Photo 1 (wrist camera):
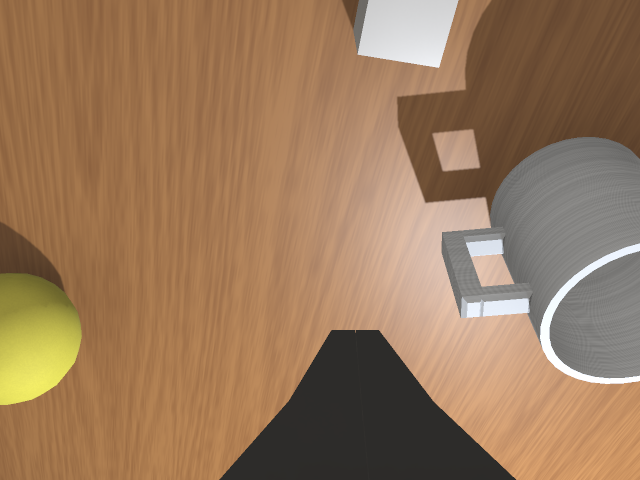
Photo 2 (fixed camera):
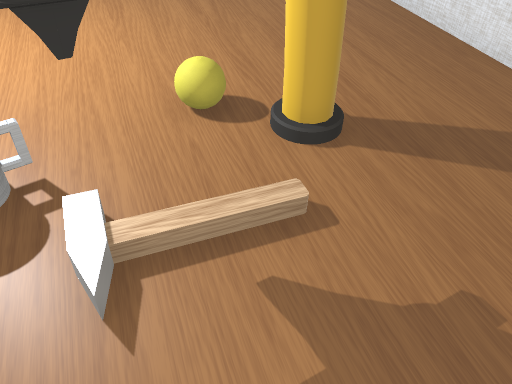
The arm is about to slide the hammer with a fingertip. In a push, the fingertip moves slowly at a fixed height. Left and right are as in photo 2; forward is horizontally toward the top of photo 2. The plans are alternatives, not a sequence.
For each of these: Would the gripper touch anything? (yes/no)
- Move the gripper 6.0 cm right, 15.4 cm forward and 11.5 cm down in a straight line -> yes
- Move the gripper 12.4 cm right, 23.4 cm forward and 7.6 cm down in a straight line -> no
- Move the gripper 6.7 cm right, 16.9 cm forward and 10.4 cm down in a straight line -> yes
